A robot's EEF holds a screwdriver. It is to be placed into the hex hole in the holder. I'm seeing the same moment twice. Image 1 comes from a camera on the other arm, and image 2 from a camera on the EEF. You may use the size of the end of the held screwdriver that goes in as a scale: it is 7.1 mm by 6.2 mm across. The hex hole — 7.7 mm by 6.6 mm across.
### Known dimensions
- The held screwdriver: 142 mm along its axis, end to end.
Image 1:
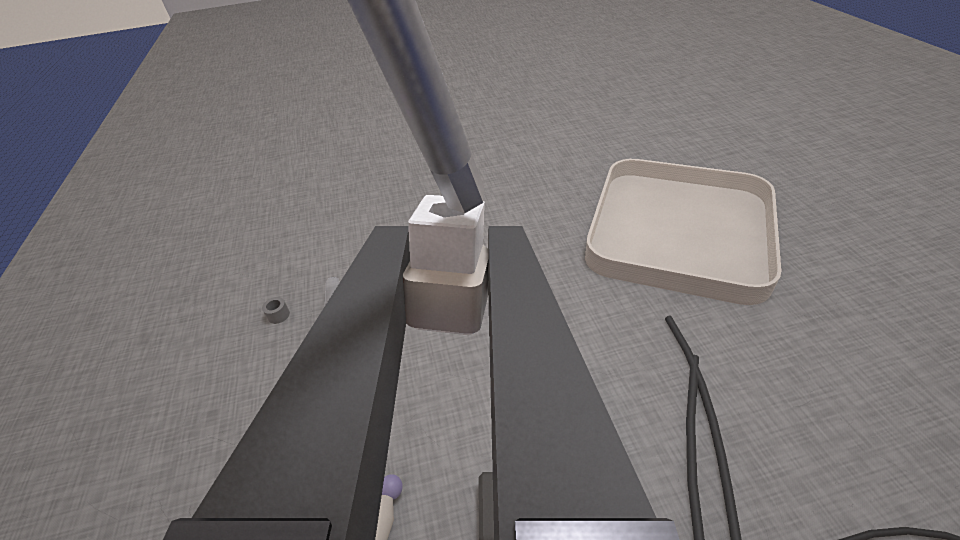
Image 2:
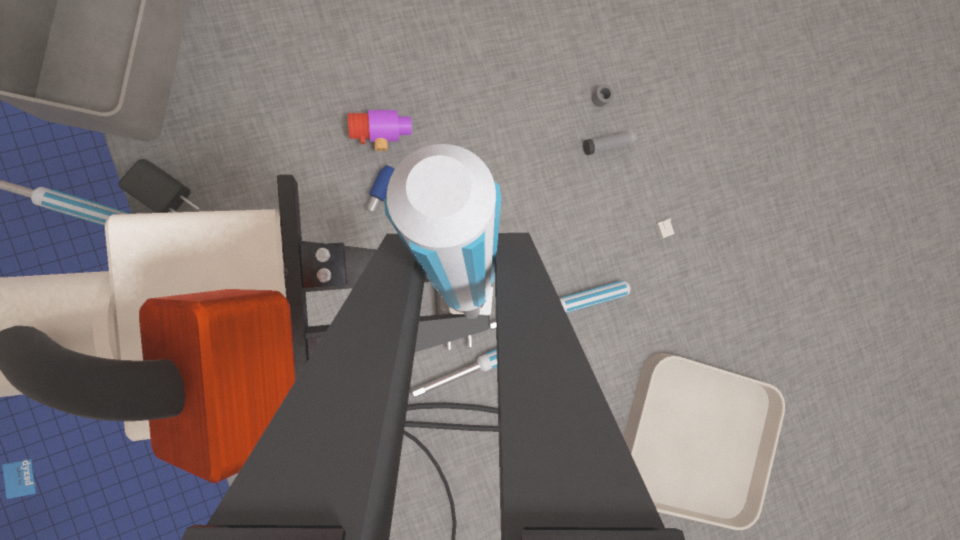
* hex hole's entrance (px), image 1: (448, 209)
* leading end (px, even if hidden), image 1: (467, 198)
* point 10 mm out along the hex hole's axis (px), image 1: (447, 156)
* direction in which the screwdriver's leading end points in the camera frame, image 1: [0.26, 0.53, 0.80]
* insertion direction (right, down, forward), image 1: [-0.02, 0.86, 0.50]
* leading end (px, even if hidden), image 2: (472, 311)
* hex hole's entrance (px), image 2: (478, 300)
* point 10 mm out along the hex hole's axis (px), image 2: (489, 303)
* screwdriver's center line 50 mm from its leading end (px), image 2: (467, 293)
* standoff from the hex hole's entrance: 4.3 mm
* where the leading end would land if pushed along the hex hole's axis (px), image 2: (467, 310)
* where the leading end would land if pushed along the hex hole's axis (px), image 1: (466, 221)
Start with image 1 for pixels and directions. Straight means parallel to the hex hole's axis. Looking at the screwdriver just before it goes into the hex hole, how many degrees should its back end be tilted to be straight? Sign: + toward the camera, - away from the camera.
-26°
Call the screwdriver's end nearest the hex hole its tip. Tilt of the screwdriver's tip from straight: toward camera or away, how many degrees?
Away, 26°
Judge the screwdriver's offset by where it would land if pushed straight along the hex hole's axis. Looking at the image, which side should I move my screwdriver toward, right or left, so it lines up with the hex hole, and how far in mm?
Left, 3.3 mm
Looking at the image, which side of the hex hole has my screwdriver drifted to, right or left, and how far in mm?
Right, 3.3 mm
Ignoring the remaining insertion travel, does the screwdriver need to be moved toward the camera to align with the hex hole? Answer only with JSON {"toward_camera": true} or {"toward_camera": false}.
{"toward_camera": false}
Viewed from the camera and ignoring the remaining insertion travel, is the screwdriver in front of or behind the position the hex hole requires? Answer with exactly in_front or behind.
in_front
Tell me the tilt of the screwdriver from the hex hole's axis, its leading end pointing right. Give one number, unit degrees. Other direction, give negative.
17
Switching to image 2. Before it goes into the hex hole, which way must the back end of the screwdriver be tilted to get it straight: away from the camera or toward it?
The back end must be tilted 30° away from the camera.
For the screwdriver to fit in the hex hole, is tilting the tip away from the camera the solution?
No
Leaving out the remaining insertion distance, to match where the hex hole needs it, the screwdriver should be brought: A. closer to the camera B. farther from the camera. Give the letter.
B
